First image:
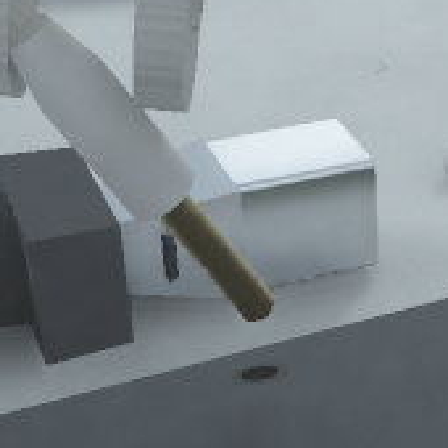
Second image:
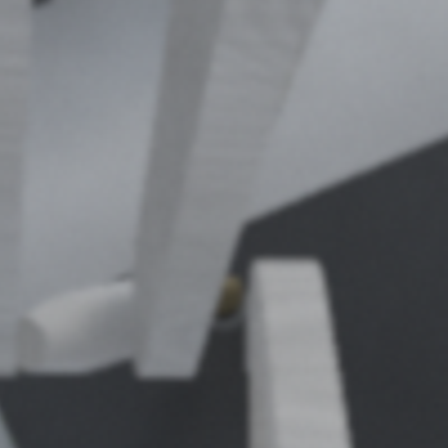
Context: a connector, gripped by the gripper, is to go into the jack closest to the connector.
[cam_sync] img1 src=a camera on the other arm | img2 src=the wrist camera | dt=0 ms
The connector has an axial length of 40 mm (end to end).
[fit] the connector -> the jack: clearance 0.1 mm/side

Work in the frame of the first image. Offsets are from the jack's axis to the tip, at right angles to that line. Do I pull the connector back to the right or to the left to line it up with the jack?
left
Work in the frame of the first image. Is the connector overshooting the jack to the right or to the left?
right
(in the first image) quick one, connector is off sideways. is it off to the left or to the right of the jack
to the right
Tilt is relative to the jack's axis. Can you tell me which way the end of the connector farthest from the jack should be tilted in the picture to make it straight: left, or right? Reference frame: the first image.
Right
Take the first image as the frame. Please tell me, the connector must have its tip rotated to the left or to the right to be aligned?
To the left.
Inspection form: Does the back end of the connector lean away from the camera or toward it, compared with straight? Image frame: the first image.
The back end leans 15.7° toward the camera.
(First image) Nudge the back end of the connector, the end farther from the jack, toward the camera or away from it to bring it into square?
Away from it
